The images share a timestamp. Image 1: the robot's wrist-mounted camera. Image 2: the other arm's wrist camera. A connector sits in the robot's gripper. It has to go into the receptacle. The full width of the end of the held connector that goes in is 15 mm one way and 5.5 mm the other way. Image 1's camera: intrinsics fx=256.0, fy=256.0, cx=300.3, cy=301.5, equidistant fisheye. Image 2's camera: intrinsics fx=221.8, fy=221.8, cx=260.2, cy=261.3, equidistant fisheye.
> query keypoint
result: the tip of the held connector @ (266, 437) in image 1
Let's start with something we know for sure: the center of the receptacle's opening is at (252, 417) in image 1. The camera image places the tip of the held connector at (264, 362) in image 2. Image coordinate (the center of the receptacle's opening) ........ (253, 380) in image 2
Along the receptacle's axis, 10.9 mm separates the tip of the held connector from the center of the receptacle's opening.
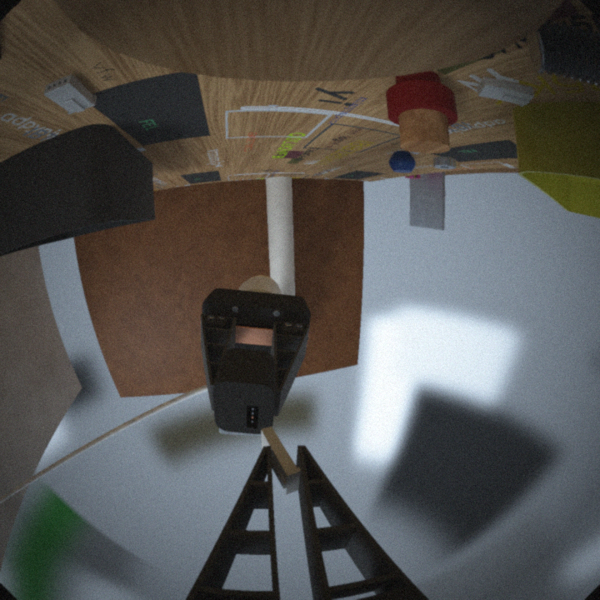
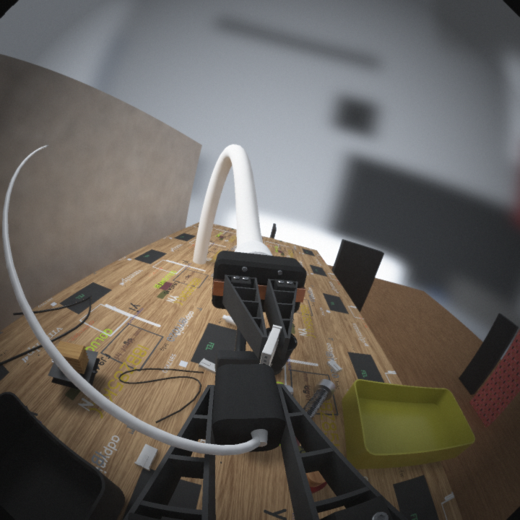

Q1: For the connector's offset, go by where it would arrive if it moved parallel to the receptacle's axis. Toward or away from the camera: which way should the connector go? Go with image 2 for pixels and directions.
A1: Away from the camera

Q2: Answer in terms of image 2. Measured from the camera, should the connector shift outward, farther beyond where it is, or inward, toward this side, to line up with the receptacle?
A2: Outward

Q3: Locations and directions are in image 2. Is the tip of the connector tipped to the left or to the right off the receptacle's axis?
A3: Left

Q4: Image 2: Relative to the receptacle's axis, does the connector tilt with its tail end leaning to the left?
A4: No

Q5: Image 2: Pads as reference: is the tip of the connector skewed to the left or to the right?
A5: Left

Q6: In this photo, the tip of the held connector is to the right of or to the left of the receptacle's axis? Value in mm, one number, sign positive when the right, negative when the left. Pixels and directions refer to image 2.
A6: 7.6

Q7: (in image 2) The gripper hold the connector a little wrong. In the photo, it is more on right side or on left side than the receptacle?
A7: Right side

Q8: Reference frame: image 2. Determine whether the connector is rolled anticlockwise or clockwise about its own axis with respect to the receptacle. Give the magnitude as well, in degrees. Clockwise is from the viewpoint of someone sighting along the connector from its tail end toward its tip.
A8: 4 deg anticlockwise
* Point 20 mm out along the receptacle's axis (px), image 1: (250, 446)
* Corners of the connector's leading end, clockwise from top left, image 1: (260, 428), (271, 425), (271, 445), (261, 448)
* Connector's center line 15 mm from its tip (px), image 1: (279, 460)
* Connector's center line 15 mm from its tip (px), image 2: (270, 347)
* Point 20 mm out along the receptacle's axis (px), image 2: (250, 356)
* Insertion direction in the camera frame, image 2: [0.10, 0.29, -0.95]
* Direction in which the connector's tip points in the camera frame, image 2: [-0.27, 0.27, -0.92]
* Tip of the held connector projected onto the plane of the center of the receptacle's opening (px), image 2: (267, 376)
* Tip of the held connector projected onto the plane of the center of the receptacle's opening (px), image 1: (266, 422)
